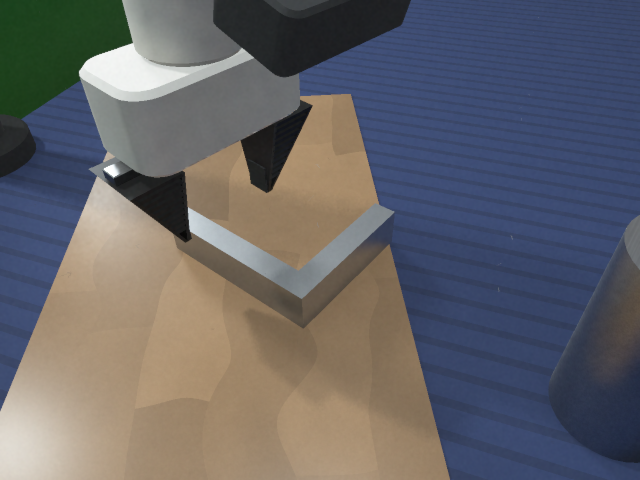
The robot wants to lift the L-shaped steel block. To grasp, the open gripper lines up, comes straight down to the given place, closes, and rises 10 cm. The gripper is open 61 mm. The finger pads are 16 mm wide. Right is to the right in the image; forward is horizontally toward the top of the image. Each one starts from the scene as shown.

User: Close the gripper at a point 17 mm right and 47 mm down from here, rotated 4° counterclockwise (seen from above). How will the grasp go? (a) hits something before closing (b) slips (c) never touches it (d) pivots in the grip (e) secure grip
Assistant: e

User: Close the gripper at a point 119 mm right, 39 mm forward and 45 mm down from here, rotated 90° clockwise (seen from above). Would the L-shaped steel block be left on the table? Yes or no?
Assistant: Yes

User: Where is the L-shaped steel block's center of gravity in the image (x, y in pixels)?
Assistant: [286, 260]

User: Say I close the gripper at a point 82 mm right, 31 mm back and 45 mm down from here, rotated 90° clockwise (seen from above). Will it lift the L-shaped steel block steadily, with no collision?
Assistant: Yes

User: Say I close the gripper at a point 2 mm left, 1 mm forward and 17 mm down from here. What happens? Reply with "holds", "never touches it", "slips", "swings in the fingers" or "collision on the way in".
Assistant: never touches it

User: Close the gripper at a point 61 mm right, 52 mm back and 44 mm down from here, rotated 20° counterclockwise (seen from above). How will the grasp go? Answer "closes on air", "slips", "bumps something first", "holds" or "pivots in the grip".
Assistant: bumps something first

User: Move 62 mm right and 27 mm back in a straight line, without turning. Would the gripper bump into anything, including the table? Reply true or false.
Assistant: false

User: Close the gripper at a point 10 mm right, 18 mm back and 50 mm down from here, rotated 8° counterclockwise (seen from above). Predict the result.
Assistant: It's held firmly, and lifts cleanly.

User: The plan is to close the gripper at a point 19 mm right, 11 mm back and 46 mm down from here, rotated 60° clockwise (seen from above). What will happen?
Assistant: A finger hits the L-shaped steel block on the way in.

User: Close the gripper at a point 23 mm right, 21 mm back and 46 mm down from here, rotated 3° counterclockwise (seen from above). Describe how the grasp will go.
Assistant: It's held firmly, and lifts cleanly.
